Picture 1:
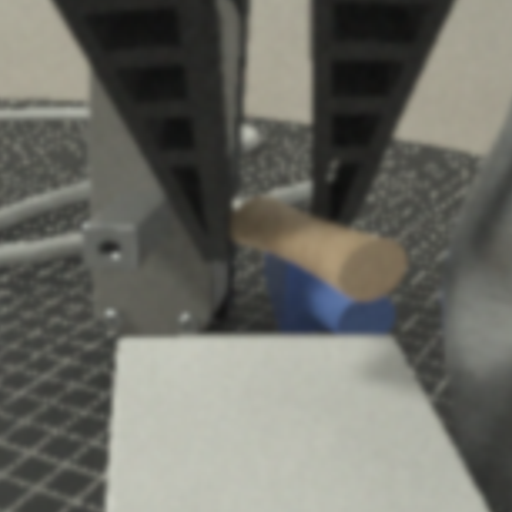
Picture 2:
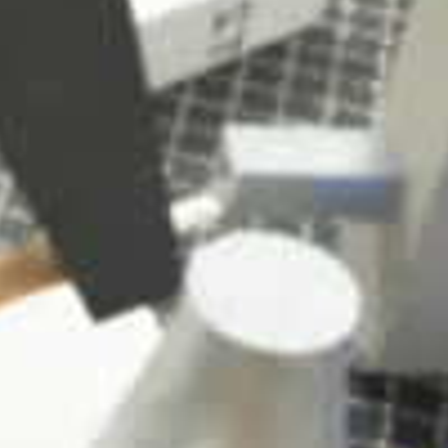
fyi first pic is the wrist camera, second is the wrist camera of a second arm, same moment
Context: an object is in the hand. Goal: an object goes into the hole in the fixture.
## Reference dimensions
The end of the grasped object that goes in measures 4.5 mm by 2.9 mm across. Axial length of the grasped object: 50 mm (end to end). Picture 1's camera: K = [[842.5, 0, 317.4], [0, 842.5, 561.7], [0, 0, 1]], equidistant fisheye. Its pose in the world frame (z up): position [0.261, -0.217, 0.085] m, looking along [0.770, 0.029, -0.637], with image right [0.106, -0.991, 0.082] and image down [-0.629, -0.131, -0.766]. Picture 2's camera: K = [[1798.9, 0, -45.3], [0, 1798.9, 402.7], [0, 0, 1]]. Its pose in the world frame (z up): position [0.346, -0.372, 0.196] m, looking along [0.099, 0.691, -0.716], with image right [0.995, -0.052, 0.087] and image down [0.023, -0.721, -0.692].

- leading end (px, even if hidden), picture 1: (222, 206)
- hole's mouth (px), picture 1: (108, 248)
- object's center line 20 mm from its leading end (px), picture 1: (271, 225)
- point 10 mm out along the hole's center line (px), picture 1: (91, 266)
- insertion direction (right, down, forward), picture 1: [0.11, -0.63, 0.77]
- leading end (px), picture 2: (210, 208)
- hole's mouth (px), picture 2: (223, 171)
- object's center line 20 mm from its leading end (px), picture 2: (99, 246)
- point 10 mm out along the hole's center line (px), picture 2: (156, 169)
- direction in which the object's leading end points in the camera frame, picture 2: [0.78, -0.30, 0.54]
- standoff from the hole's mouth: 8.0 mm
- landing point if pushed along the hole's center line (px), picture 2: (268, 210)
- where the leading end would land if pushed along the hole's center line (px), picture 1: (231, 194)

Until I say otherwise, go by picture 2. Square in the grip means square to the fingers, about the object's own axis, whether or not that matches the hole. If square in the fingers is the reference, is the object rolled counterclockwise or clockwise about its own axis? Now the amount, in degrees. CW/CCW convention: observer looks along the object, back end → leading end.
Unclear from this view: somewhere between 7° counterclockwise and 45° counterclockwise. I'd look again from closer, or from another side.

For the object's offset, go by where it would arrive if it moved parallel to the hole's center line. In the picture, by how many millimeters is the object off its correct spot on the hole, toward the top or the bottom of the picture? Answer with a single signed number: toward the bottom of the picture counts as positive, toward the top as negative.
+5.2 mm

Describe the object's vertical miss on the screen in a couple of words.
Too far down

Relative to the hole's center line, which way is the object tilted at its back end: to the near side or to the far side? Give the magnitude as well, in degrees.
31° to the near side

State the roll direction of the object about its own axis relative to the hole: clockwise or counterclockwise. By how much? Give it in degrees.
Can't tell exactly from this view: somewhere between 10° clockwise and 27° counterclockwise. A closer look or another angle would help.

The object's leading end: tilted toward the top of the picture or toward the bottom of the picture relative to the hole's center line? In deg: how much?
15° up

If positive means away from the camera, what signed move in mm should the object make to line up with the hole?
+26.1 mm

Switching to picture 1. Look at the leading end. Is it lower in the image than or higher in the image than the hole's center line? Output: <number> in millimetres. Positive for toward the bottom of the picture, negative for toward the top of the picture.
-10.4

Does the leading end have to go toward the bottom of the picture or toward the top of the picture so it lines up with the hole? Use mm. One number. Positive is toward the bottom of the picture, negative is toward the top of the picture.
10.4
